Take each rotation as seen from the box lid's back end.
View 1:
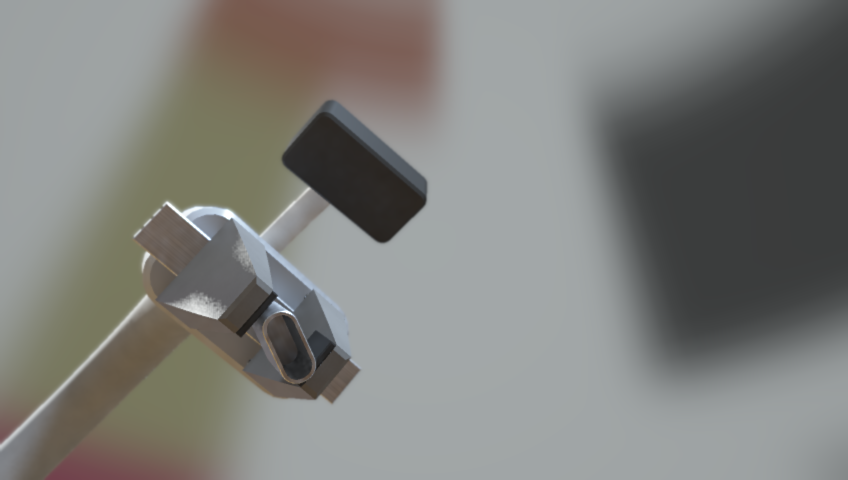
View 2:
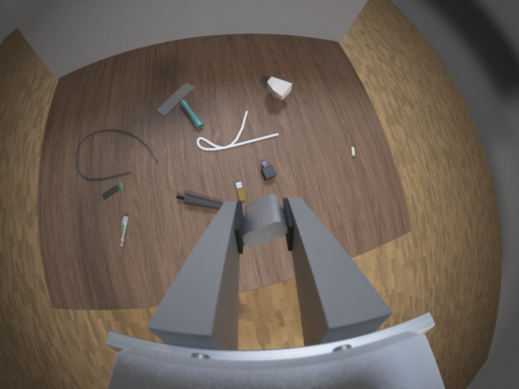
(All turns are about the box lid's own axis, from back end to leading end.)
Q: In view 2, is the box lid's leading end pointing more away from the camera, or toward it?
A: away
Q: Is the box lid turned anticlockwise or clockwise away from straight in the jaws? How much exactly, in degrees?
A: anticlockwise, 23.7°
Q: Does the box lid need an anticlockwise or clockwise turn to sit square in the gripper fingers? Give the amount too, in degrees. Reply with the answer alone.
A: clockwise, 23.7°
